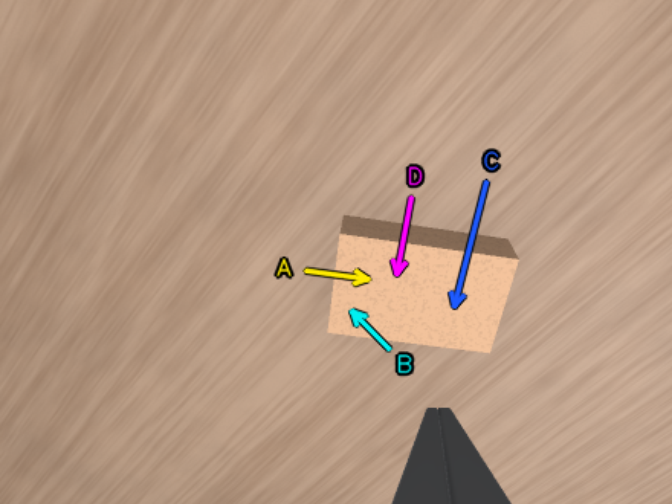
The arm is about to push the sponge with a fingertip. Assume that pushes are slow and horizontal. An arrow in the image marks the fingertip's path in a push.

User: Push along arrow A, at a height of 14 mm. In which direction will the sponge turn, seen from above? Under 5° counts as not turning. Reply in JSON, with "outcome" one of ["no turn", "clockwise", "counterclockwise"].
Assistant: {"outcome": "no turn"}
